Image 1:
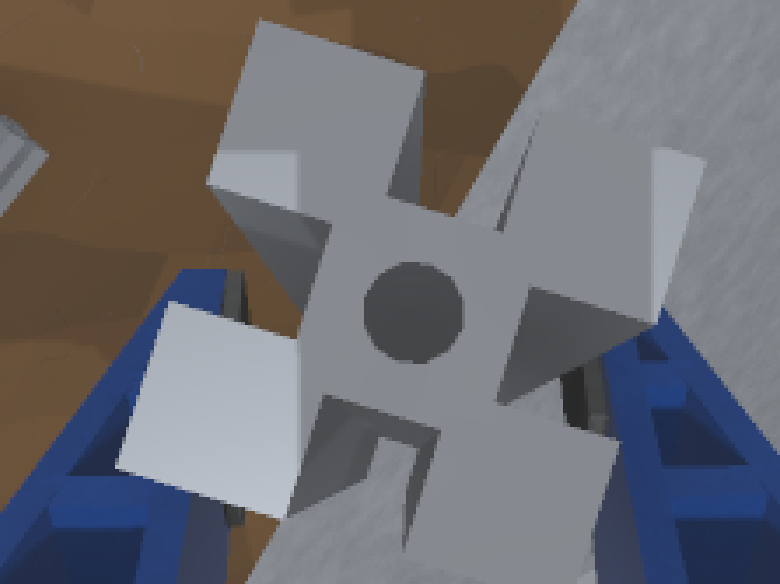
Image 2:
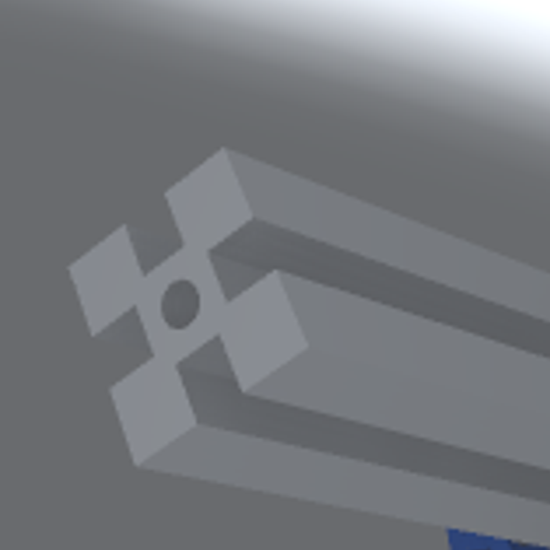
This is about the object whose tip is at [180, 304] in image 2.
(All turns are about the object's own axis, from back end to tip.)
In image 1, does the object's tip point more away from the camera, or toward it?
away

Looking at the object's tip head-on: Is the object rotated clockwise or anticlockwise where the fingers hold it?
anticlockwise
